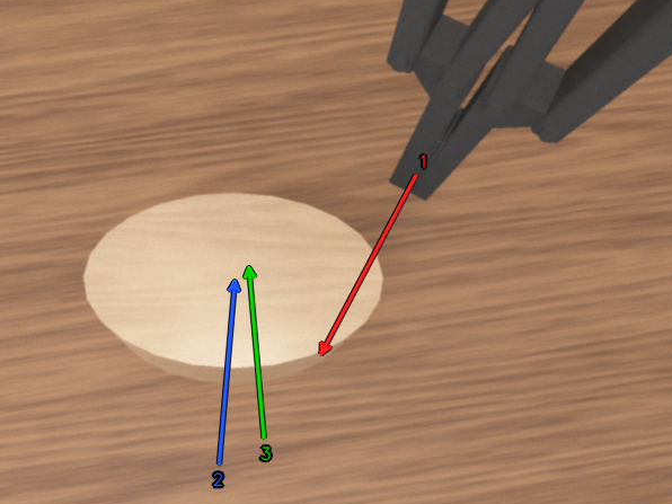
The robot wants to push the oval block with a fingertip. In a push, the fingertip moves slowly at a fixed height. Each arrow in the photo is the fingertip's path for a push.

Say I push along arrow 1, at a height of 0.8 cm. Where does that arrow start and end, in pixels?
From [415, 175] to [321, 353]

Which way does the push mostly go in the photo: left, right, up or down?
down

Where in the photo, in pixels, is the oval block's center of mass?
[233, 295]

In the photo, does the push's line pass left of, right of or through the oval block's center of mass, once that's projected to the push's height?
Right of it

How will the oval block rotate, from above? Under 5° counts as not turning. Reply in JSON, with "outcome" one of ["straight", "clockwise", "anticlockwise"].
{"outcome": "clockwise"}
